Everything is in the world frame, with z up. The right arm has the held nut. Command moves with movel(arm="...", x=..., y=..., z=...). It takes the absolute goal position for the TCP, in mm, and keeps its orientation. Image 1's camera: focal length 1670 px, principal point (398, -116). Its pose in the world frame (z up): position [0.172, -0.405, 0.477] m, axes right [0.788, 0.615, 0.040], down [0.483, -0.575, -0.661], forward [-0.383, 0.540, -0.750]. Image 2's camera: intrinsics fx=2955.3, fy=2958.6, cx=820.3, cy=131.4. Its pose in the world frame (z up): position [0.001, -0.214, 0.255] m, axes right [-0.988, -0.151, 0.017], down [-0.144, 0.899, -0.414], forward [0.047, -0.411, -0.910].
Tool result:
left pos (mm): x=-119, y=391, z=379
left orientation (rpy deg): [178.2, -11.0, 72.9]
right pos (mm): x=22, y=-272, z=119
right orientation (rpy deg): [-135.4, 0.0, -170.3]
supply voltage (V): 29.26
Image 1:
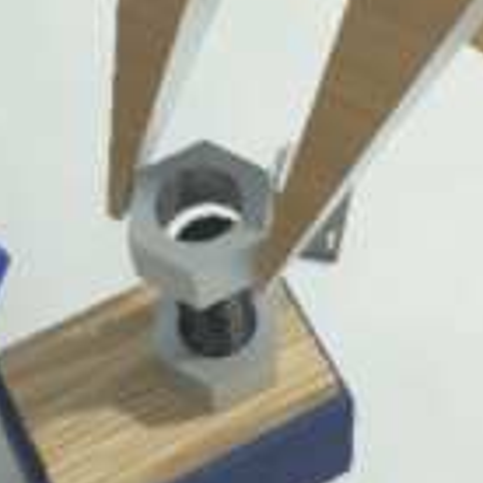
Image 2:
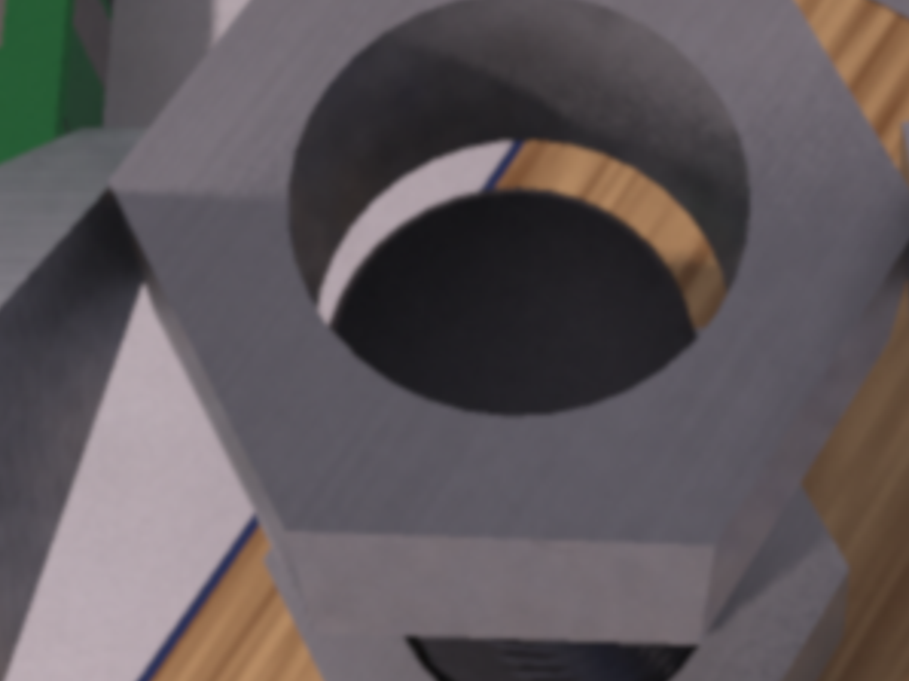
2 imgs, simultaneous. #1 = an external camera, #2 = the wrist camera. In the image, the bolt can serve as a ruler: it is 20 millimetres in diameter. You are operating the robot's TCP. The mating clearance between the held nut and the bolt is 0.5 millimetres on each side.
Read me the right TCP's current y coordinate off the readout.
-272
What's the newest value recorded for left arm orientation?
[178.2, -11.0, 72.9]
